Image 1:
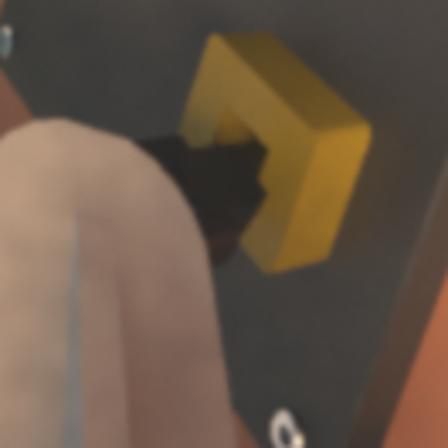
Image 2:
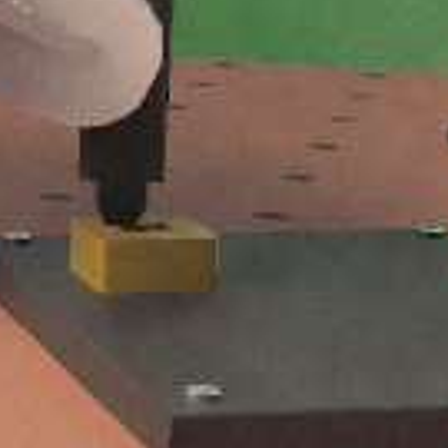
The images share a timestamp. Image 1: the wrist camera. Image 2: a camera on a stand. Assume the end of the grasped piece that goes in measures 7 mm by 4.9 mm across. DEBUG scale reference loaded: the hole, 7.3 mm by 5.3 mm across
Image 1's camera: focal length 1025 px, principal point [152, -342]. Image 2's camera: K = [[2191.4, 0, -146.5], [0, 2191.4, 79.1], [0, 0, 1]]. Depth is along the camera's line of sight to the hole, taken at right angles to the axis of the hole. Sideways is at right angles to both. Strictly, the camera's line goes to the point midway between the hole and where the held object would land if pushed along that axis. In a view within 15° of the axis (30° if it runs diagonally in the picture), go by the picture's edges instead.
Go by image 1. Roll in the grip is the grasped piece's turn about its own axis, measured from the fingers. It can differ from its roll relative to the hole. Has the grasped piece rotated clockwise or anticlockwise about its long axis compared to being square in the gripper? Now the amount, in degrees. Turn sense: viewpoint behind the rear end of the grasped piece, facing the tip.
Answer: 9 deg anticlockwise

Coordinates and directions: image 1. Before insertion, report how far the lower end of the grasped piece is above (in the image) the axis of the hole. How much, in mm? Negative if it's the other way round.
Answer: -3.6

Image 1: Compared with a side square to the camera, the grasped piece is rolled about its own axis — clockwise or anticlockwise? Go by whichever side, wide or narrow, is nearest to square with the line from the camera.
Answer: anticlockwise

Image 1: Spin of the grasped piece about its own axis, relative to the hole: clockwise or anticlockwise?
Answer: clockwise

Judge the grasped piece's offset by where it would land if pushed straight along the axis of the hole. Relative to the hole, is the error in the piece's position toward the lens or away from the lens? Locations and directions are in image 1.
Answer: Toward the lens
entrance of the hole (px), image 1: [239, 148]
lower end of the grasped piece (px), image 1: [251, 186]
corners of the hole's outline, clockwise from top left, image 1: [225, 102], [269, 149], [253, 196], [210, 147]
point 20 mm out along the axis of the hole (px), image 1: [73, 176]
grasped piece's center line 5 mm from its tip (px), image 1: [212, 194]
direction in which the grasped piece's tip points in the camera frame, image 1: [0.80, 0.15, 0.59]
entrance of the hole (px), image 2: [144, 227]
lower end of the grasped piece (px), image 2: [119, 223]
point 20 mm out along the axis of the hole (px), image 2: [150, 87]
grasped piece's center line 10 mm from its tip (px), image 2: [122, 154]
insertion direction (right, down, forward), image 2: [-0.03, 0.99, 0.14]
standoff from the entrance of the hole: 0.1 mm
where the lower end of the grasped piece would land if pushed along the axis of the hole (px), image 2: [119, 224]
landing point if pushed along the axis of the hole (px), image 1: [252, 186]

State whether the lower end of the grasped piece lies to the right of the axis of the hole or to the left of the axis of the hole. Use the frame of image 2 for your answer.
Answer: left

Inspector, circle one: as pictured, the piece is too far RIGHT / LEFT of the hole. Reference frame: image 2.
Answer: Left
